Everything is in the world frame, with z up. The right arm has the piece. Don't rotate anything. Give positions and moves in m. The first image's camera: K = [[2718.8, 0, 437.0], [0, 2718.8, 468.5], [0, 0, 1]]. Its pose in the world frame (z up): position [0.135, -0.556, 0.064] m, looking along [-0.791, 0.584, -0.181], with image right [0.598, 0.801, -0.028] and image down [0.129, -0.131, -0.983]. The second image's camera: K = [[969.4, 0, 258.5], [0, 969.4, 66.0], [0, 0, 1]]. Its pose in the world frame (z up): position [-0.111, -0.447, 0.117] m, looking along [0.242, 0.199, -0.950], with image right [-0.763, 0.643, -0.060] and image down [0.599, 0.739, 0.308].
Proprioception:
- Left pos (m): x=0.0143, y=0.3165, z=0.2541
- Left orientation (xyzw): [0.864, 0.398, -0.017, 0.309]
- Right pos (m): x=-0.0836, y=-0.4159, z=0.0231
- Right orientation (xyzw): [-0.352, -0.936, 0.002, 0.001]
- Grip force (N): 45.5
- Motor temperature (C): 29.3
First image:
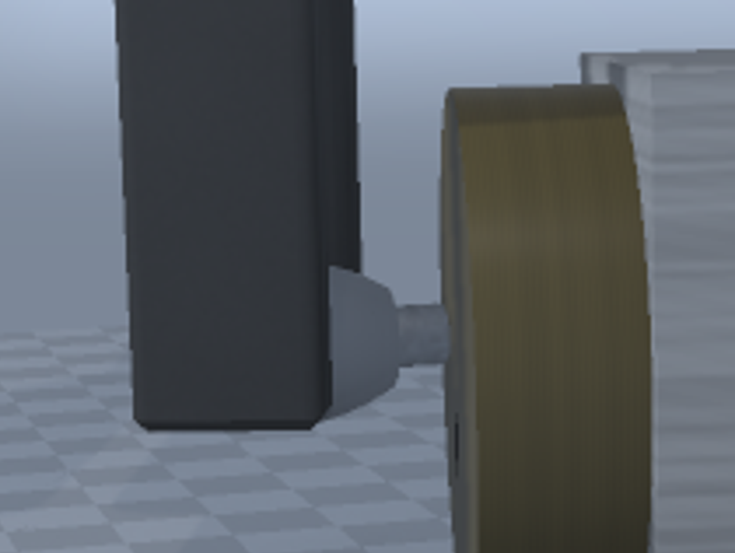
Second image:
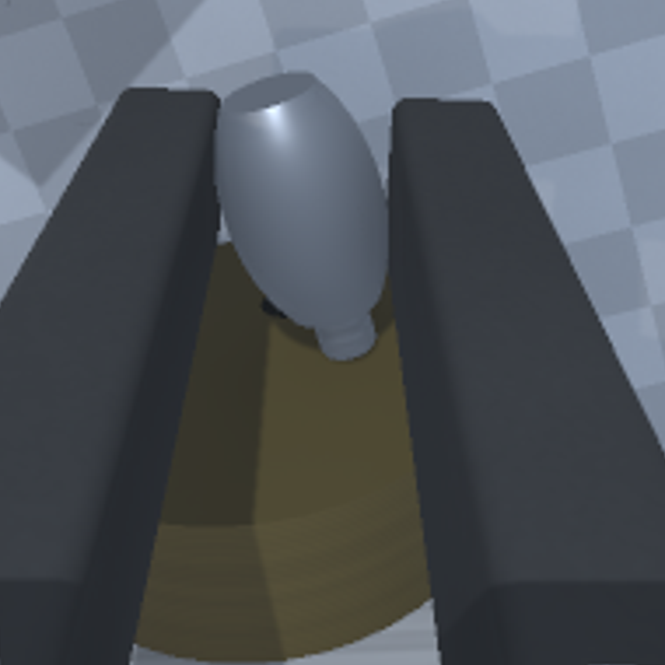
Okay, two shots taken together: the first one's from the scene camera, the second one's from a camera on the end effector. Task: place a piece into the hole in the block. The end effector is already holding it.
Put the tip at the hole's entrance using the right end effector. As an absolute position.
x=-0.0775, y=-0.4191, z=0.0132
